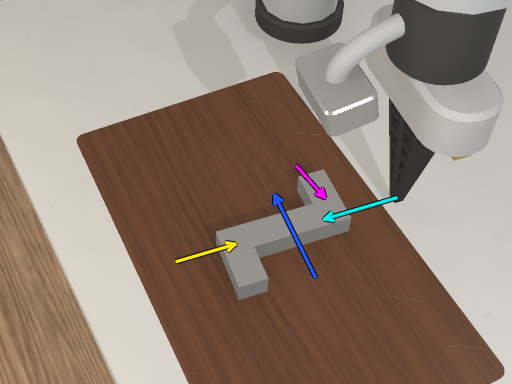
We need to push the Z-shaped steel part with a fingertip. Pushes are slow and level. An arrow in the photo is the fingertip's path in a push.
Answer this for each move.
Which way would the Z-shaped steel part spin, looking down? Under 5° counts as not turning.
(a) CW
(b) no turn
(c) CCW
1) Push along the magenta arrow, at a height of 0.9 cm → a
